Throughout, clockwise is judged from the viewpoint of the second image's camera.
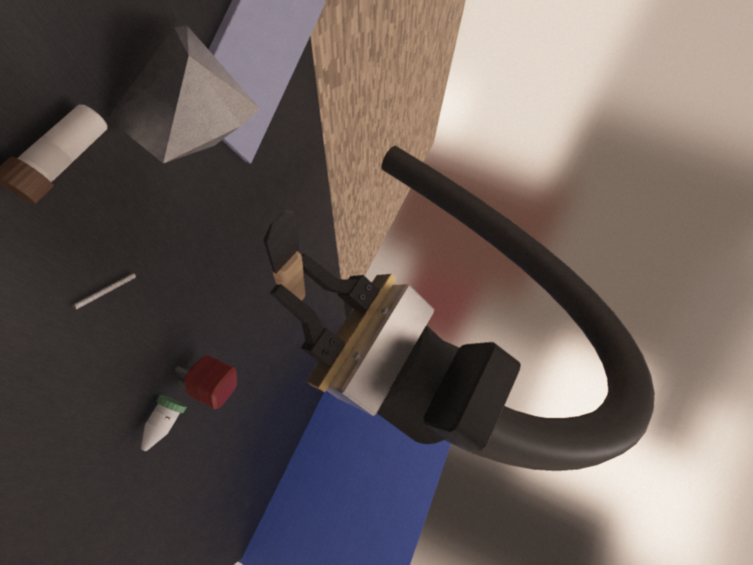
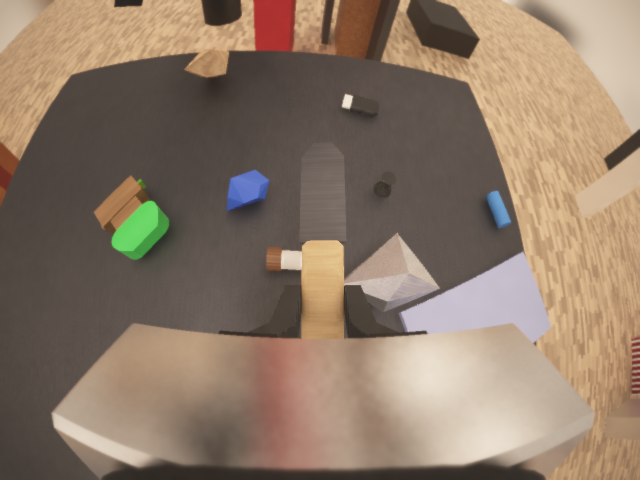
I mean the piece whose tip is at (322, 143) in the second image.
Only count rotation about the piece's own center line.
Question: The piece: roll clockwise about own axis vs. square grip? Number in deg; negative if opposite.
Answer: -5
